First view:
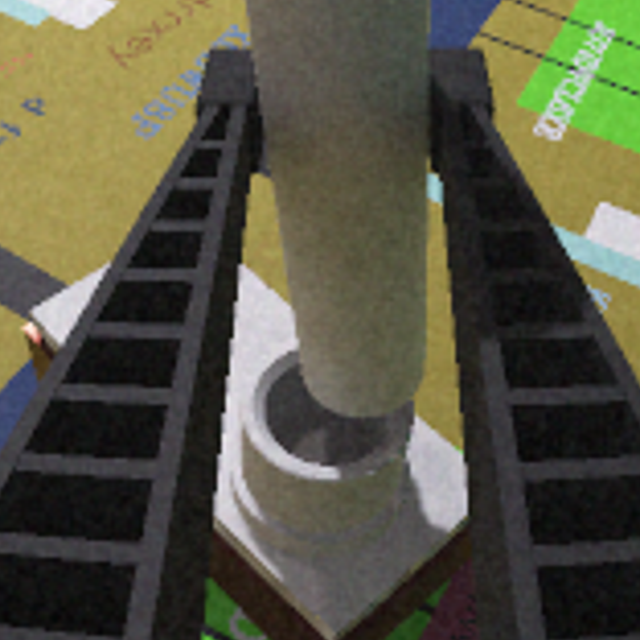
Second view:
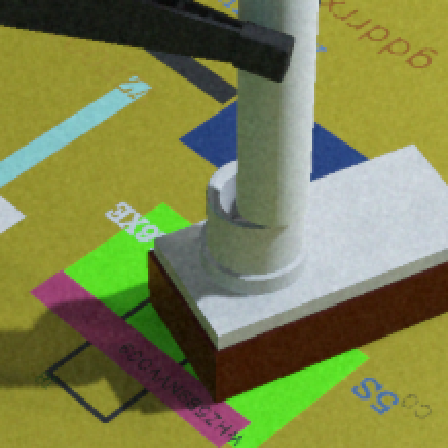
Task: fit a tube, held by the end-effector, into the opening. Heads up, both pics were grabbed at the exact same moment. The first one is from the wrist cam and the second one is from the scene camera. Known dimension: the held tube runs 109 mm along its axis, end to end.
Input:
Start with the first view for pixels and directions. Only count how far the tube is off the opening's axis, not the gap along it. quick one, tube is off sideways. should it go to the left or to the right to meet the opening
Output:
to the left
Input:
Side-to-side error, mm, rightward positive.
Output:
5.0 mm
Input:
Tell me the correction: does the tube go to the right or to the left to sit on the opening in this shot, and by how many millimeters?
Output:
To the left, 5.0 millimeters
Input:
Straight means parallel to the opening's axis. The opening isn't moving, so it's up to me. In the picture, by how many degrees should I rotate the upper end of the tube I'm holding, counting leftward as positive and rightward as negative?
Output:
-7°
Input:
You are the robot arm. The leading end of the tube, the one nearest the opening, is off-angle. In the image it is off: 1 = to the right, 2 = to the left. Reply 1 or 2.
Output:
1
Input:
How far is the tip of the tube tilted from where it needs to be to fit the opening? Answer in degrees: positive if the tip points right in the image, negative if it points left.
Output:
+7°
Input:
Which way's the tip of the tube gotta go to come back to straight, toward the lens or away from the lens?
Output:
Toward
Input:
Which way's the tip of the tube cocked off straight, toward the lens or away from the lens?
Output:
Away
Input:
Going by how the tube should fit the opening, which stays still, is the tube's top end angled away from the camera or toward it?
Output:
The top end is angled 4 degrees toward the camera.
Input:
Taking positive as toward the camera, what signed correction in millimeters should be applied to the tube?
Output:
+7.8 mm
